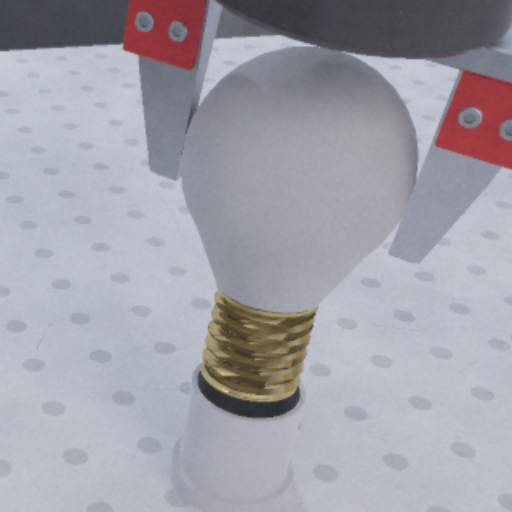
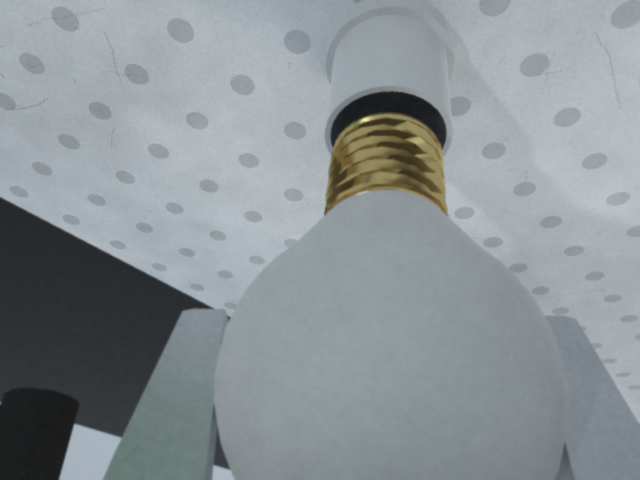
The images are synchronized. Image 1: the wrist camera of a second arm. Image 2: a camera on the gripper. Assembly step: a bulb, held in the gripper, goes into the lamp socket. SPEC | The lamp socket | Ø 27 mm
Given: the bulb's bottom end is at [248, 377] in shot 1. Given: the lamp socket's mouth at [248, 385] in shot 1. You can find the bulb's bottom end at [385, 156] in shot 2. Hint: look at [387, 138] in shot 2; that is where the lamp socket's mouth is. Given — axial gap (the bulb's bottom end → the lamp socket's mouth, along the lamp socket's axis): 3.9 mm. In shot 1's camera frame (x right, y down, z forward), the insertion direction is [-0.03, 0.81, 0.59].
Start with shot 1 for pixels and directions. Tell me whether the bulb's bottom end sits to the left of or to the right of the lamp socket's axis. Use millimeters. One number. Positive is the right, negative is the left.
-0.4
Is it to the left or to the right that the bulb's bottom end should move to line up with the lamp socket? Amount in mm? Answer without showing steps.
0.4 mm right
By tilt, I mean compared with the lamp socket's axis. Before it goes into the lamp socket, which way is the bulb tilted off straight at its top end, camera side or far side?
Far side
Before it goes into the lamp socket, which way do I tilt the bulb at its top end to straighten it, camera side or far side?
Camera side
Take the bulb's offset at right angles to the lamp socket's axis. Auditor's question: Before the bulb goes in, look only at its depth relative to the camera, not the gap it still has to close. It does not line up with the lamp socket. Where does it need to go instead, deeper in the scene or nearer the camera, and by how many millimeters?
Deeper in the scene, 1.9 mm
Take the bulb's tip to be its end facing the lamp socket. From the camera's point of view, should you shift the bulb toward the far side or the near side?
The far side
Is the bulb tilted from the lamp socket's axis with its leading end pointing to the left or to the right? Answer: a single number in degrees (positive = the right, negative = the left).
-1
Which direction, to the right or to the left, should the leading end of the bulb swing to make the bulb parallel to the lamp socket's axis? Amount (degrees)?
1° right
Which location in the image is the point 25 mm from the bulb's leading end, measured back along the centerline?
[267, 291]
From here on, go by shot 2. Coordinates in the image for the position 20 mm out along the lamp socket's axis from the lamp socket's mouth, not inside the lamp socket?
[386, 203]
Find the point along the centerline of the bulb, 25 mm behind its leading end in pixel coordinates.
[384, 234]
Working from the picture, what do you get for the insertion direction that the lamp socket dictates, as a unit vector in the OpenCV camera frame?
[0.10, -0.82, 0.57]
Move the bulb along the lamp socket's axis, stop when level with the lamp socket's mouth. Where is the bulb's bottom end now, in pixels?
[386, 144]
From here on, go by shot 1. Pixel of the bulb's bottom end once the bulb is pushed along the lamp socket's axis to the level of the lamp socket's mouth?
[245, 389]
